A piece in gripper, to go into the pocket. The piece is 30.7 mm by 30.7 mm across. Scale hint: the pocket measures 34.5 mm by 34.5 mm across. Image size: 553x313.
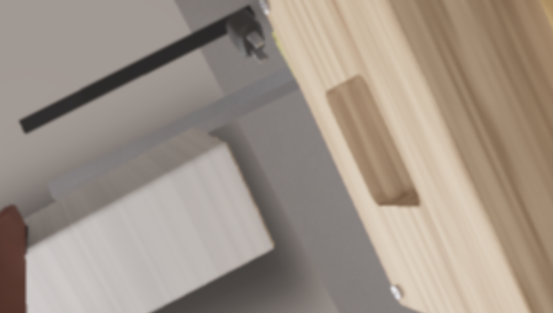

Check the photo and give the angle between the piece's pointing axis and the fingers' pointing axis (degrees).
86.1°

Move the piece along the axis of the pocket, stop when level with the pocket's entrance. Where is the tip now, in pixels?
(356, 126)

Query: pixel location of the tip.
(233, 183)

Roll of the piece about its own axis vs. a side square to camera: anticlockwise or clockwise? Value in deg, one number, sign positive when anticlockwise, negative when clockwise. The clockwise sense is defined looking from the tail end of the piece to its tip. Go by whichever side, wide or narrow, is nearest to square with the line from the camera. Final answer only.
-19.1

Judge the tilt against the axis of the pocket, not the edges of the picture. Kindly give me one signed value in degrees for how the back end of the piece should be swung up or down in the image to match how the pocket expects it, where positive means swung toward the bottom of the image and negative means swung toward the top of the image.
-3.3°

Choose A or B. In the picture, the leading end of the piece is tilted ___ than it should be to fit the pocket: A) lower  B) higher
B

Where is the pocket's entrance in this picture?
(369, 145)

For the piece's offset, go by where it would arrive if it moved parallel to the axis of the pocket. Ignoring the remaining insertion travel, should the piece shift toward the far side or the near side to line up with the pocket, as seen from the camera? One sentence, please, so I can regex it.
It should shift toward the near side.

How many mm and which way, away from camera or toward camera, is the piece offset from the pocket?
2.3 mm away from the camera.

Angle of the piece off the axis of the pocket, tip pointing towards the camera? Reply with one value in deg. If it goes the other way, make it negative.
-2.9

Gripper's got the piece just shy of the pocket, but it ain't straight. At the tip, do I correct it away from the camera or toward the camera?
Toward

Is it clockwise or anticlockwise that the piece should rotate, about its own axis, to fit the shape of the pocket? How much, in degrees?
Anticlockwise, 16.2°

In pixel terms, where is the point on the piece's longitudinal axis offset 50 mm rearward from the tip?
(66, 273)

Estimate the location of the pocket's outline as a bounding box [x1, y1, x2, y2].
[322, 71, 424, 207]

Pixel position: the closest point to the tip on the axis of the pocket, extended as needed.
(243, 202)

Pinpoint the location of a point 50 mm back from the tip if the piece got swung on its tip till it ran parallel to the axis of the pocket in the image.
(62, 263)
